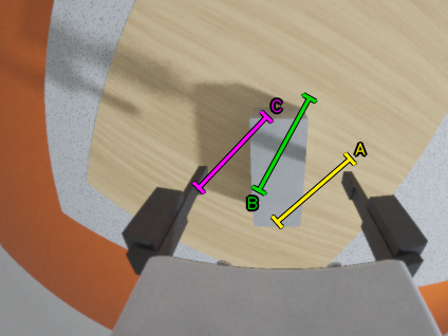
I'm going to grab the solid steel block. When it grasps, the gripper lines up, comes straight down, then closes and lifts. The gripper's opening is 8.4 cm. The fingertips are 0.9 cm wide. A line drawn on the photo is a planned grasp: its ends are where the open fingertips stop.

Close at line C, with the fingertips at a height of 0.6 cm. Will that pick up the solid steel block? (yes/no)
no
